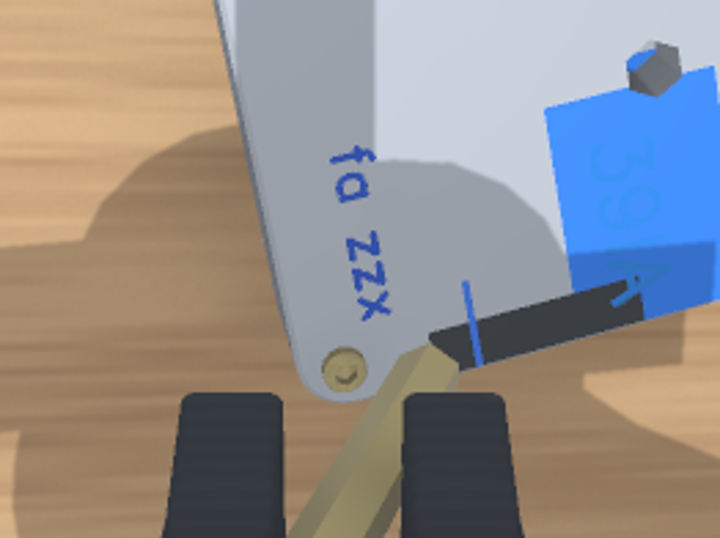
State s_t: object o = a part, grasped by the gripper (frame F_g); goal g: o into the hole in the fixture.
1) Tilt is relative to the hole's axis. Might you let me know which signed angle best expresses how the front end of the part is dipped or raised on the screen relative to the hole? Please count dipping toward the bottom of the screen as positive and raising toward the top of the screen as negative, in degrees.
+5°
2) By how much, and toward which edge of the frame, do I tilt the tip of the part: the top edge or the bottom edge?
5° toward the top edge
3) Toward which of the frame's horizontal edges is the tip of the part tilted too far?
Toward the bottom edge
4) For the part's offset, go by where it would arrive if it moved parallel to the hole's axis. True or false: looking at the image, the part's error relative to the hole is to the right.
False
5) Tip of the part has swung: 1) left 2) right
2
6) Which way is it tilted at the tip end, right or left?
right
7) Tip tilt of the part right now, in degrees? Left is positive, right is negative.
-29°
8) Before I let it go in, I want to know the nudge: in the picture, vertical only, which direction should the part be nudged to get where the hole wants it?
Up
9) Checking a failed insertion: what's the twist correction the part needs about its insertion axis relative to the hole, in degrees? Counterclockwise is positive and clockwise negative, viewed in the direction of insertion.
11°
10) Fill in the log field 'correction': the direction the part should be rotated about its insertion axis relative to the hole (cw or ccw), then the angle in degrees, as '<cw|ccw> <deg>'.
ccw 11
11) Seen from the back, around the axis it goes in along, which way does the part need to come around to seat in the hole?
Counterclockwise
